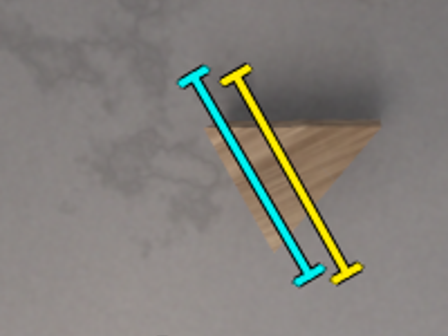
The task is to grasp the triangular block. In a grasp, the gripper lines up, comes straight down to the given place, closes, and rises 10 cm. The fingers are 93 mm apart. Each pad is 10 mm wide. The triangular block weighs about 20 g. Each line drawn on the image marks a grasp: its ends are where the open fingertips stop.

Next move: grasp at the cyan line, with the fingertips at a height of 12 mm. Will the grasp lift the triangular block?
Yes
